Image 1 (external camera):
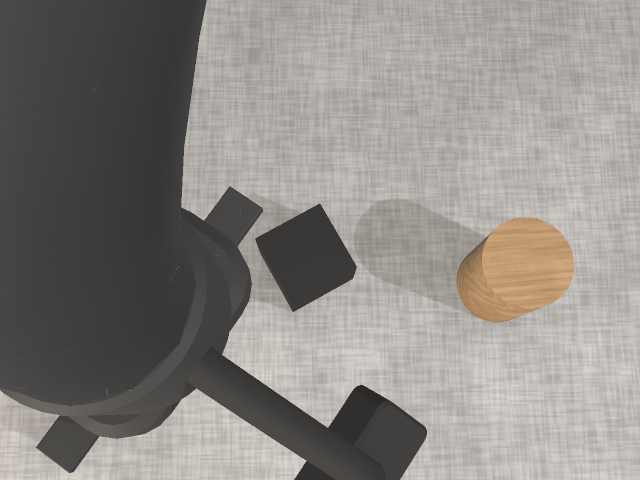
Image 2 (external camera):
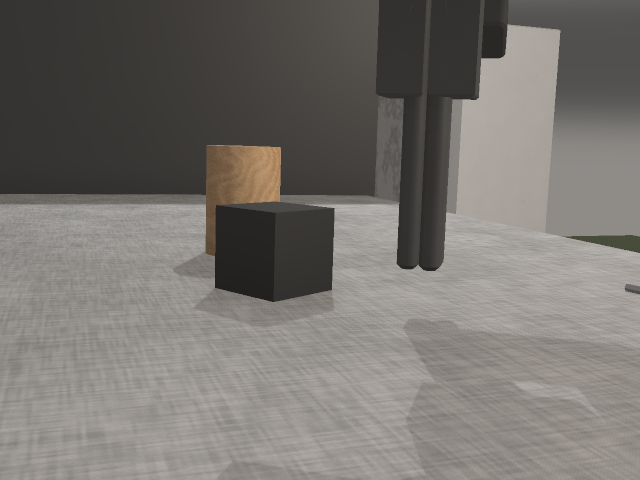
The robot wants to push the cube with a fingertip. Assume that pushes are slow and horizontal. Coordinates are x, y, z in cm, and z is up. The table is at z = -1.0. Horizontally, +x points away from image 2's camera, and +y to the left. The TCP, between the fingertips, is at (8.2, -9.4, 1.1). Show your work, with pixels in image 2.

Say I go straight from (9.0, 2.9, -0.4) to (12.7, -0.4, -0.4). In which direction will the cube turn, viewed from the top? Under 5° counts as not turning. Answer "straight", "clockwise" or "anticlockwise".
Center of mass: (274, 248)
Path: (153, 287) to (232, 275)
Looking along the push, its line passes 2.0 cm left of the center of mass.
Pushing on the left turns it clockwise.
Answer: clockwise
